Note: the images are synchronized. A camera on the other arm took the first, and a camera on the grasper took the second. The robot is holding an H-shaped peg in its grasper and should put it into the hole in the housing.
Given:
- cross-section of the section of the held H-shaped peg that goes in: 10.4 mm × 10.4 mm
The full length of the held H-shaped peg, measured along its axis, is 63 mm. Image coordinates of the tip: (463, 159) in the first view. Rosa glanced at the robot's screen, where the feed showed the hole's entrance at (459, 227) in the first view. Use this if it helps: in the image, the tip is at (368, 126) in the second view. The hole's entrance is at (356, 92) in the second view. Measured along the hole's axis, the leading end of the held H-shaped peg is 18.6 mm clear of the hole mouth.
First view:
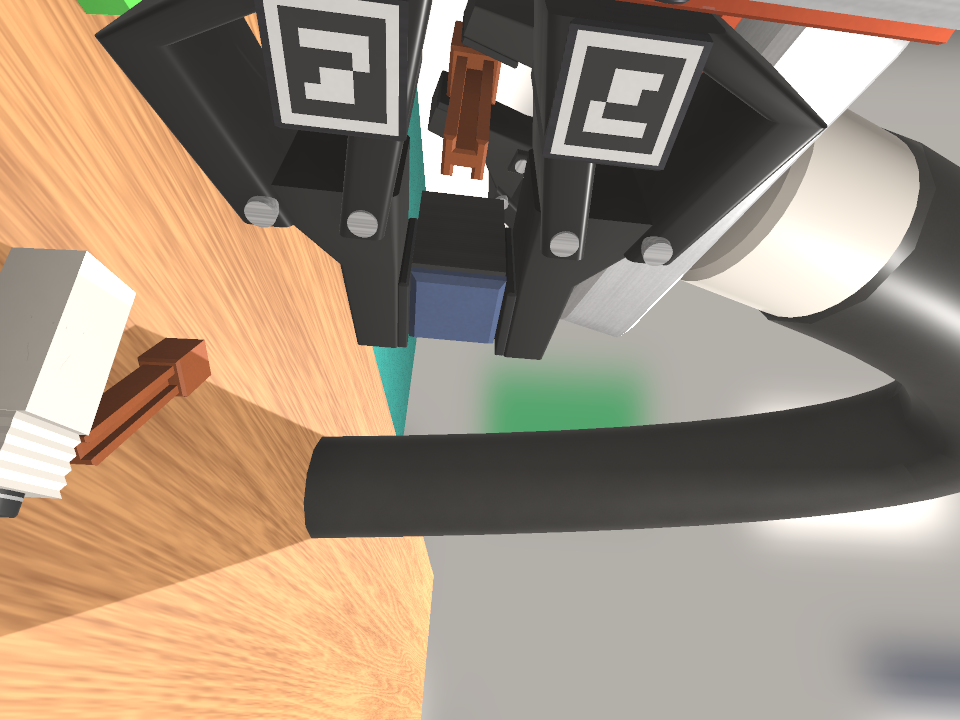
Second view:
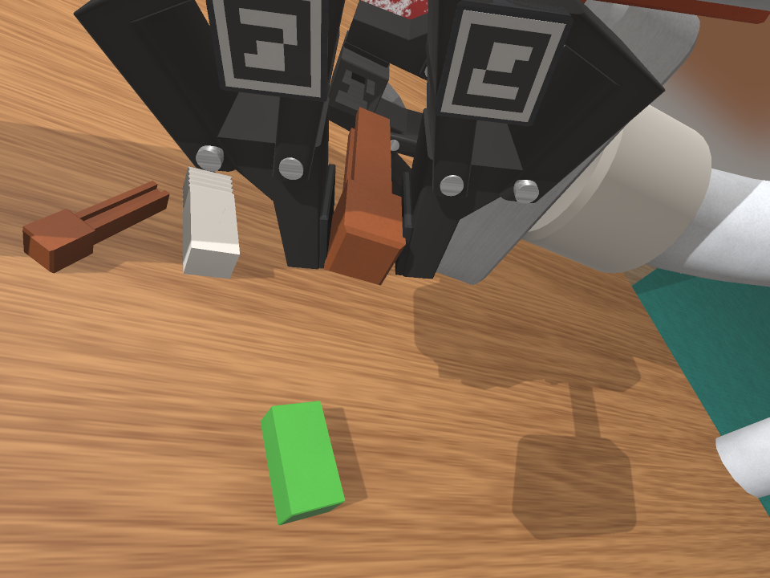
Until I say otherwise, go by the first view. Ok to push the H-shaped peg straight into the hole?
No. Swing the H-shaped peg's tail end 2° to the left, pivoting on its tip. Move the H-shaped peg 5.6 mm away from the viewer. Then guide it straight in.

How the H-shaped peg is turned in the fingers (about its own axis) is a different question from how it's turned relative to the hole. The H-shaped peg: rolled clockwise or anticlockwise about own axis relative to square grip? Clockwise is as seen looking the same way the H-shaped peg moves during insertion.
Clockwise
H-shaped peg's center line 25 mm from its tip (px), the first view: (469, 108)
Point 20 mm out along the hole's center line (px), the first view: (462, 177)
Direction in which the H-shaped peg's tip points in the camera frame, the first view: [-0.05, 0.78, -0.63]
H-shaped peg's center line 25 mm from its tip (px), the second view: (367, 168)
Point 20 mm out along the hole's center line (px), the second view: (352, 121)
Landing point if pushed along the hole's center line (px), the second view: (371, 99)
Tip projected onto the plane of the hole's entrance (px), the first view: (461, 206)

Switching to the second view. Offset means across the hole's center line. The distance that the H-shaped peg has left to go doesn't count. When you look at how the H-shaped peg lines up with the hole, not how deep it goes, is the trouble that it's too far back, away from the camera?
Yes

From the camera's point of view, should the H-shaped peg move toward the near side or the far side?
Toward the near side.
